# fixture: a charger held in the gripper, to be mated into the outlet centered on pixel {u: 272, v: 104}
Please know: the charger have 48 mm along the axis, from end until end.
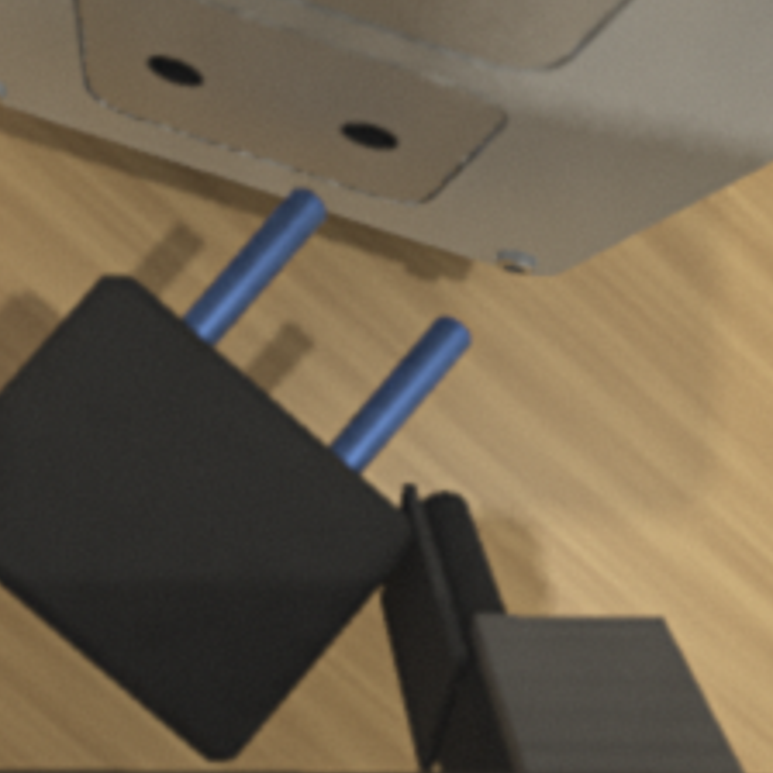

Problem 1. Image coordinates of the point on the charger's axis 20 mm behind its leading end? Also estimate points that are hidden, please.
x=254, y=416
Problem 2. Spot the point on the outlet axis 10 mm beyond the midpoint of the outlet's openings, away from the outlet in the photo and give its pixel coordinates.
x=240, y=208
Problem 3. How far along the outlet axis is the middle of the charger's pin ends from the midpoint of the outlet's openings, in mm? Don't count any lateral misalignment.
9.3 mm
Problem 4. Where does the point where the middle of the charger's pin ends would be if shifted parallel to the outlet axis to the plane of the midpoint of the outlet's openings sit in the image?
x=414, y=172
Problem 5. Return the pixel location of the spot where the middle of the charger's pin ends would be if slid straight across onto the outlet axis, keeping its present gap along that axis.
x=242, y=201
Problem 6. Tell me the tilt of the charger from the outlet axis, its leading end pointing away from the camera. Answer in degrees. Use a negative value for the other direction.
7
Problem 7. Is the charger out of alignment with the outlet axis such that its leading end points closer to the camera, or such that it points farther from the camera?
farther
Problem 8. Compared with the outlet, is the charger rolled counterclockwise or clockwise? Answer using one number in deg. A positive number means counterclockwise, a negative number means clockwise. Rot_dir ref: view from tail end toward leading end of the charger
0
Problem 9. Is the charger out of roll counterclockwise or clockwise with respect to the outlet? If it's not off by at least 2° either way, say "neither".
neither
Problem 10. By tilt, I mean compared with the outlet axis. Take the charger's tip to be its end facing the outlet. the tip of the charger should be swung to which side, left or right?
left
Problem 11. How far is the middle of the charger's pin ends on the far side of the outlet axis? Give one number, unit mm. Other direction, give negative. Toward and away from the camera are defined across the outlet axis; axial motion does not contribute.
6.4
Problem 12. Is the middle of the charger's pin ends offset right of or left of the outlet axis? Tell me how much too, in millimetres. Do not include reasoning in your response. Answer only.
14.8 mm right
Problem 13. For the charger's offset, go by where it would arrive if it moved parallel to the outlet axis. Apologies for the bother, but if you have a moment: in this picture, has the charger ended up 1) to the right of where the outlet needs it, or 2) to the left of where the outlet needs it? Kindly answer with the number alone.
1
